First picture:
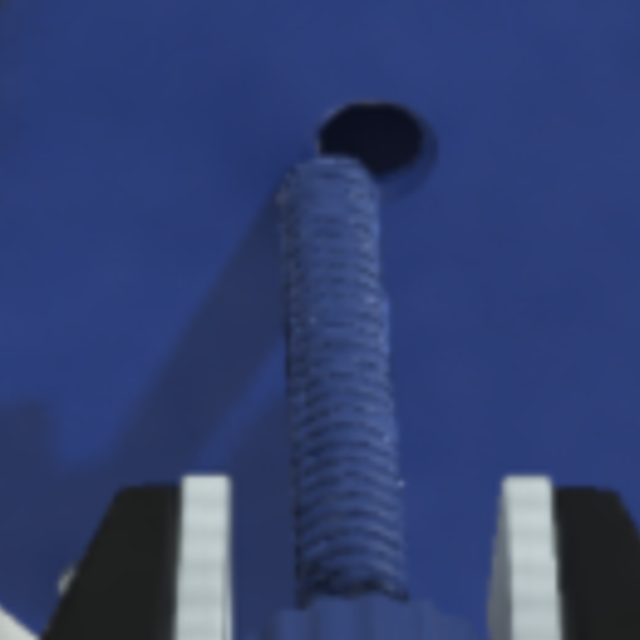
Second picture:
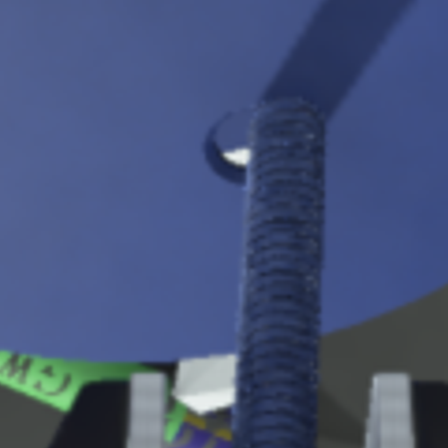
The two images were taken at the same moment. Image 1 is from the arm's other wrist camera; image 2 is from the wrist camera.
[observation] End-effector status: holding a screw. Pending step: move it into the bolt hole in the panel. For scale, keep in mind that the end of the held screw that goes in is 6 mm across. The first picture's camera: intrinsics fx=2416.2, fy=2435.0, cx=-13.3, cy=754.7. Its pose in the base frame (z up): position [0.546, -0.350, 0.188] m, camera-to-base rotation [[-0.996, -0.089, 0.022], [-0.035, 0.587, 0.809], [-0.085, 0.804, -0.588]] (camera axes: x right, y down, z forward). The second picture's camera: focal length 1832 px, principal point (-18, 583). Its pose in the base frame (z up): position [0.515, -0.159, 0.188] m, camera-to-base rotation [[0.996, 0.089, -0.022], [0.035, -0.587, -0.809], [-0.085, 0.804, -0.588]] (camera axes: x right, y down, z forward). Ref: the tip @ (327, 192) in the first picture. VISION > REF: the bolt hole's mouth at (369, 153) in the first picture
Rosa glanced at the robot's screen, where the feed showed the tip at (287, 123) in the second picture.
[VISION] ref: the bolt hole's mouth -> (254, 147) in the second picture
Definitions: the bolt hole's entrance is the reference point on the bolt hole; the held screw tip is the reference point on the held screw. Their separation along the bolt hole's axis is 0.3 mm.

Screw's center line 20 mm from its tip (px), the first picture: (341, 424)
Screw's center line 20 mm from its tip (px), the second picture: (279, 313)
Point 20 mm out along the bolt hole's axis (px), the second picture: (255, 329)
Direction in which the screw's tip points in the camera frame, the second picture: [0.12, -0.82, 0.55]
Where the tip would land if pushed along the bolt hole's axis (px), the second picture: (287, 120)
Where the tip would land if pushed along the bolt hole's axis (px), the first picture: (327, 188)
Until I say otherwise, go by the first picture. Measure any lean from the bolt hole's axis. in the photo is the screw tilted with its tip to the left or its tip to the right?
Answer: left
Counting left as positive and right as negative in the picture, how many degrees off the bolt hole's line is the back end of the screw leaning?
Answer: -2°
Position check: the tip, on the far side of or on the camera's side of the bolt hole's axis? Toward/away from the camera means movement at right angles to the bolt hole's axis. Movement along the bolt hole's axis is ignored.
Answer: Far side
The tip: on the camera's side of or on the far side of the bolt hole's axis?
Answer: Far side
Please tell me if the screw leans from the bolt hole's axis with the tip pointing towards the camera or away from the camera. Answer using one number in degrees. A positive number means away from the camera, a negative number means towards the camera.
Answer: 2
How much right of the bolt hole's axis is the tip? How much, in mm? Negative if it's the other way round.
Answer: -2.5
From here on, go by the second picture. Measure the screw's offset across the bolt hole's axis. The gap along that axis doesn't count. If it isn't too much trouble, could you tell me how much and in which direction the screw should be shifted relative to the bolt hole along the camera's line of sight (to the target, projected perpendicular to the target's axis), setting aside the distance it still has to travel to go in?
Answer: 2.5 mm away from the camera
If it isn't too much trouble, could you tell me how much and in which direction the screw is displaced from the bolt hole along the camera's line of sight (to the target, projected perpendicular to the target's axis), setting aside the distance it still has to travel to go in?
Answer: 2.5 mm toward the camera
